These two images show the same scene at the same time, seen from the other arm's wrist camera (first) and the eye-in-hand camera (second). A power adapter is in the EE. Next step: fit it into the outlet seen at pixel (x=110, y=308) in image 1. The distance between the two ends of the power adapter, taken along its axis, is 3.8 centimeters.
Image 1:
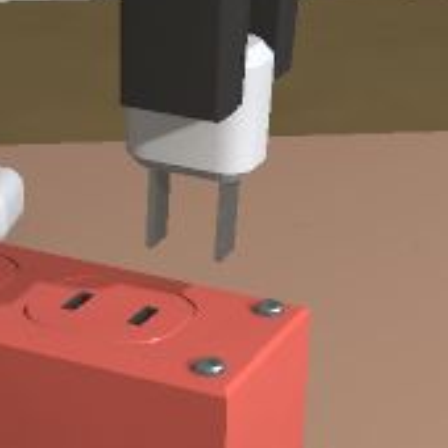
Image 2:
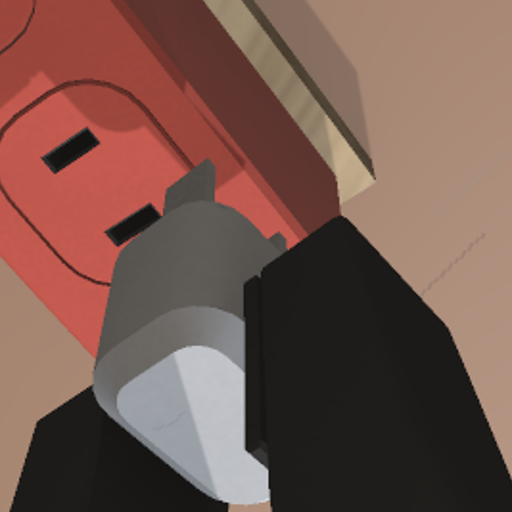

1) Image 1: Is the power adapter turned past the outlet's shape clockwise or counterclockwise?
counterclockwise

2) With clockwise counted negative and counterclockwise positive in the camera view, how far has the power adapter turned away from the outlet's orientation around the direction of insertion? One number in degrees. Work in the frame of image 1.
+4°

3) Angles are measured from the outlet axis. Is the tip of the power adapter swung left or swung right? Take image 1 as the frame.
It's swung left.

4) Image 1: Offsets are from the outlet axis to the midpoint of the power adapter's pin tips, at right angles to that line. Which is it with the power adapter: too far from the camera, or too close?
Too far from the camera, 8.2 mm.

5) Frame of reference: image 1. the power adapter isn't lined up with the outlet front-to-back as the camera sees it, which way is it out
back, away from the camera

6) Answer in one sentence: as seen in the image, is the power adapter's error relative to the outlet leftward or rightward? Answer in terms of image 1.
Its error is rightward.

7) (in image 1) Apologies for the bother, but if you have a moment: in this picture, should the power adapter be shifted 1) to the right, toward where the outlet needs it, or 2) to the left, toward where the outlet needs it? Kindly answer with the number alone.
2

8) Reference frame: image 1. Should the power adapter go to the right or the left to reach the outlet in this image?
The left
